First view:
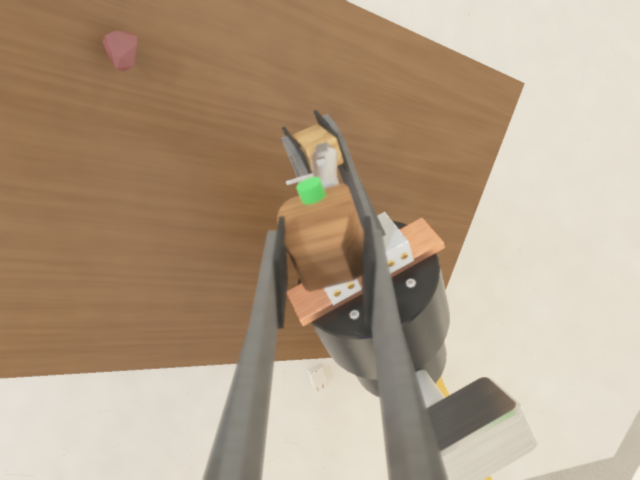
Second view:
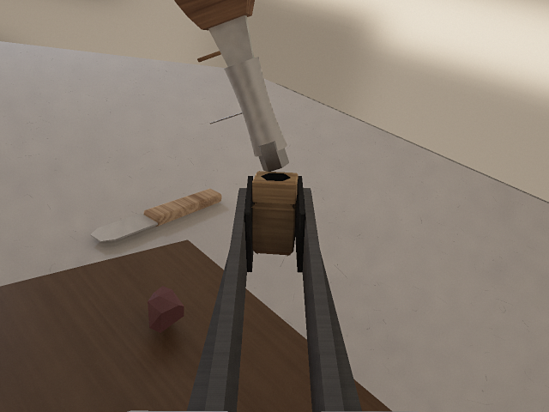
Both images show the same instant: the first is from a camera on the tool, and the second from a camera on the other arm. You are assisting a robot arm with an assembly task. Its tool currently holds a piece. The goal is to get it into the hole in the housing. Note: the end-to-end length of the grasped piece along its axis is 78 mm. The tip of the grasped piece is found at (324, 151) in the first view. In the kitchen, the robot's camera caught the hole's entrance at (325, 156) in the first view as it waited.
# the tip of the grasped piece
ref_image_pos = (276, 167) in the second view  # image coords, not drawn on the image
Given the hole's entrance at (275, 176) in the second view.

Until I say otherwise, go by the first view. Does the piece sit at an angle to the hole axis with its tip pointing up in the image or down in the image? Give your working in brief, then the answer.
Tip at (324, 151)
50 mm back along its center line: (324, 216)
If it were straight, that would be at (376, 197)
The difference has a component of 16.4 px down in the image
At about 2.95 px/mm, that's 16.4 / 2.95 = 5.6 mm
Its tail end leans asin(5.6 / 50) = 6° that way, so its tip points up in the image
Answer: up
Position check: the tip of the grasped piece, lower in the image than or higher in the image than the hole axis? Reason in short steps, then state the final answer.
Tip at (324, 151), hole at (325, 156)
Gap along the axis ≈ 2.2 mm
Pushed straight in, it lands at (322, 149)
Its miss has a component of 7.4 px up in the image
Scale that way ≈ 2.43 px/mm
Offset = 7.4 / 2.43 = 3.0 mm
Answer: higher
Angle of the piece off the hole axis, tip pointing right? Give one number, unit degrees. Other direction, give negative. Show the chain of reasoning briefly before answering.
Tip at (324, 151)
50 mm back along its center line: (324, 216)
If it were straight, that would be at (376, 197)
The difference has a component of 48.2 px left
At about 3.02 px/mm, that's 48.2 / 3.02 = 16.0 mm
Its tail end leans asin(16.0 / 50) = 19° that way, so its tip points right
Answer: 19
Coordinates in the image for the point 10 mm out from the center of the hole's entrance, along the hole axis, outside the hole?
(333, 164)
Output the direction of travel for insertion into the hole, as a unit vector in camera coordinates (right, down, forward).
[-0.32, -0.43, 0.84]
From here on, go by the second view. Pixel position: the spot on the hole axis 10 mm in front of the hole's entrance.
(276, 144)
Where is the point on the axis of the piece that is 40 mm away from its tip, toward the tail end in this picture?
(231, 34)
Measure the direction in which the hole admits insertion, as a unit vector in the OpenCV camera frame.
[-0.03, 0.94, 0.35]
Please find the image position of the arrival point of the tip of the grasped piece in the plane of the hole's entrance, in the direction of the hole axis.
(276, 173)
